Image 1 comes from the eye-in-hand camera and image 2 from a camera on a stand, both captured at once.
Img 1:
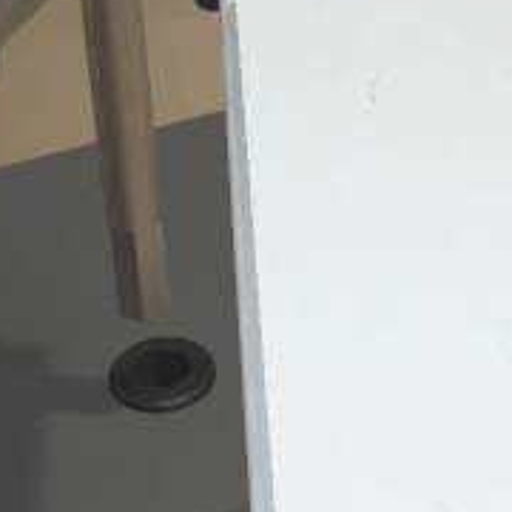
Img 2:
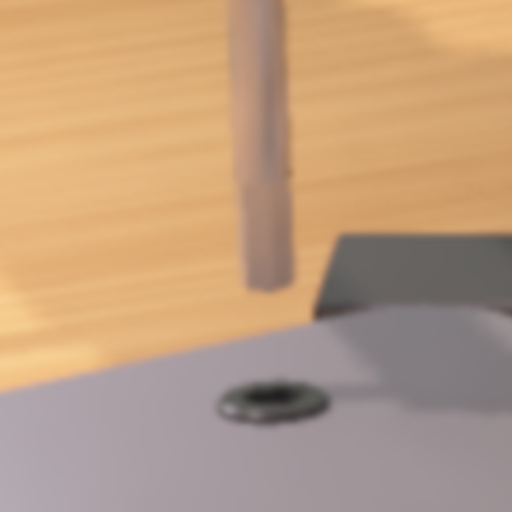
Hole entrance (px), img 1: (161, 368)
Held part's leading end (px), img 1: (144, 307)
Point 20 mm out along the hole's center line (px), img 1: (141, 184)
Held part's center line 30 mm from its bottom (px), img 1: (112, 14)
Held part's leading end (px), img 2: (267, 285)
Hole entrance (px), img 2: (273, 396)
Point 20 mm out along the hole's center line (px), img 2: (263, 178)
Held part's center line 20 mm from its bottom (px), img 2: (258, 67)
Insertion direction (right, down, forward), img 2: [0.01, 0.95, 0.30]
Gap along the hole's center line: 9.2 mm
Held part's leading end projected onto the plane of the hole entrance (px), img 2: (272, 384)
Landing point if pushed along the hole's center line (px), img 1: (153, 391)
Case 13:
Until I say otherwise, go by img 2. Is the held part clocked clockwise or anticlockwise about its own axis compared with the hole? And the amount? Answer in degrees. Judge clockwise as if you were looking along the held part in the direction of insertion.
Clockwise, 16°
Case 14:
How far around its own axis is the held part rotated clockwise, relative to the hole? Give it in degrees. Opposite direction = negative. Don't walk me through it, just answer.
+16
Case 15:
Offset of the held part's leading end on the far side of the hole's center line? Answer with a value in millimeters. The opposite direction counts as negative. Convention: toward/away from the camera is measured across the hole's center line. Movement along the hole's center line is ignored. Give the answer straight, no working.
+3.3
